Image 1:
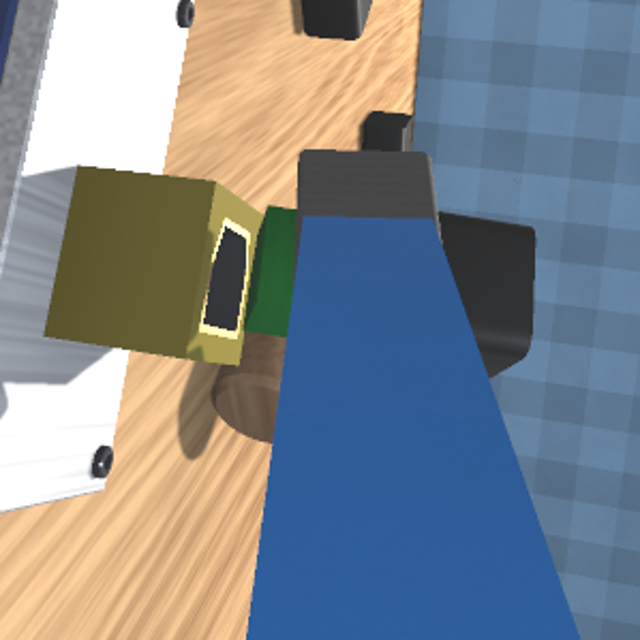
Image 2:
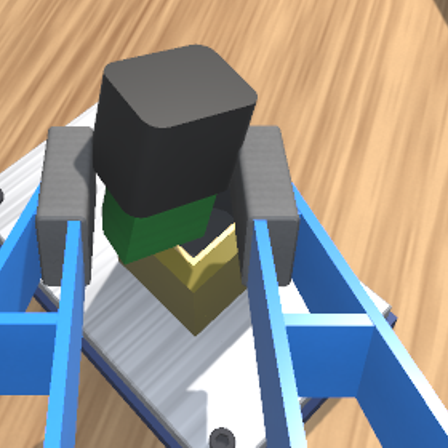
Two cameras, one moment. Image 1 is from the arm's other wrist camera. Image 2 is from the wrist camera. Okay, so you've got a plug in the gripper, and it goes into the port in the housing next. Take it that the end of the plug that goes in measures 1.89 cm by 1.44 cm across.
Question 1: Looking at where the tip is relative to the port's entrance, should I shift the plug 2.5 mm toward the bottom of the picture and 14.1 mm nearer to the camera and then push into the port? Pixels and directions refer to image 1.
Not yet. That move goes the wrong way. Tilt the plug's rear end 18 deg nearer to the camera, pivoting on its tip. Turn it 12 deg anticlockwise, as seen from its rear end. Shift the plug 2.5 mm toward the bottom of the picture and 14.1 mm further from the camera. Then guide it straight in.
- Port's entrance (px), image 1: (228, 279)
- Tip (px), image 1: (255, 266)
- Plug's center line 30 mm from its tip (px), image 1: (459, 299)
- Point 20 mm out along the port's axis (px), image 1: (353, 297)
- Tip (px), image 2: (146, 225)
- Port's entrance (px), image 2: (200, 207)
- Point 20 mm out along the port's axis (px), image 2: (199, 154)
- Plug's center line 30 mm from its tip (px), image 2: (173, 113)
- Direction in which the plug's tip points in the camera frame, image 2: [-0.15, 0.80, 0.58]
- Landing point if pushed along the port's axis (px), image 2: (148, 244)
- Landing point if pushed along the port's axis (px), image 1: (204, 259)
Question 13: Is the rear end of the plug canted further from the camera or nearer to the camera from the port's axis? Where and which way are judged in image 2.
Further
